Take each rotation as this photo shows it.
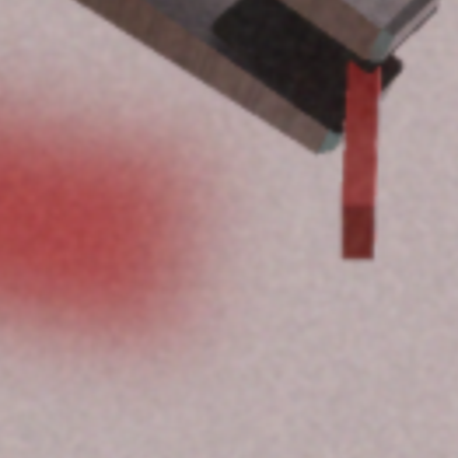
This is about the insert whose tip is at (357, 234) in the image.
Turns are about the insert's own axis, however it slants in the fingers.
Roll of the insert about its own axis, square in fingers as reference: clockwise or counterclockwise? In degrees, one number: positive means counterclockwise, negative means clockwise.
16
